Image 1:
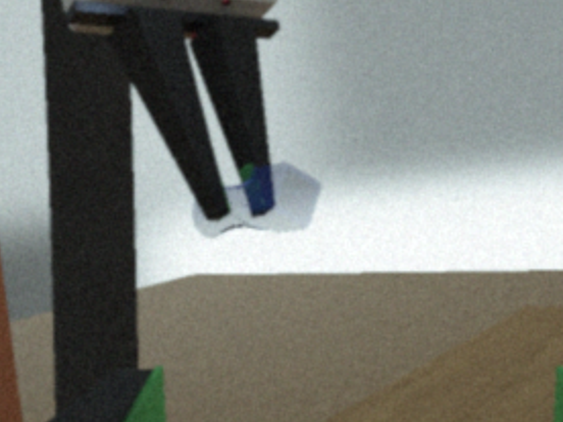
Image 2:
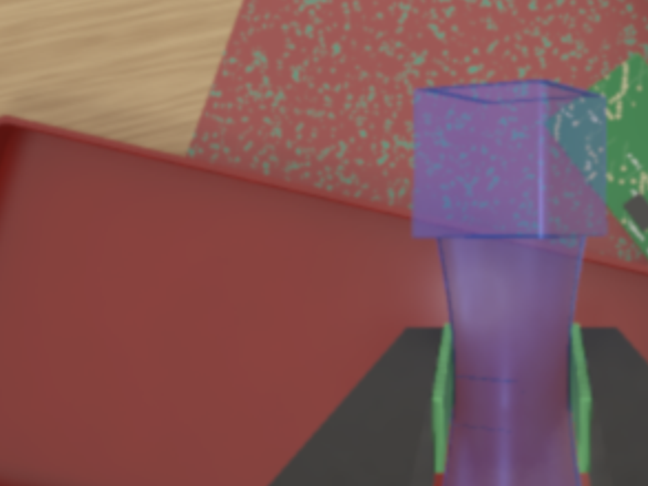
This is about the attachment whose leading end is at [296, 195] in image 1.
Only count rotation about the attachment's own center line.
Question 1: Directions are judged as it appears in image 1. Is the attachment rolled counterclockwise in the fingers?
No
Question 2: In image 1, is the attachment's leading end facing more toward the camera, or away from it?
Toward
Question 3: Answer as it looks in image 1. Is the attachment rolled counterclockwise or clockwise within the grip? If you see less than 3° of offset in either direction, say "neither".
Clockwise
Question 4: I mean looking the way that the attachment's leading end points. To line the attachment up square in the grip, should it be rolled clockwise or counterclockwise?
Clockwise
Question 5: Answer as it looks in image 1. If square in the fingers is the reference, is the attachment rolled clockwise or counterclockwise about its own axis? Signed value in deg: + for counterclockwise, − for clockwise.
-28
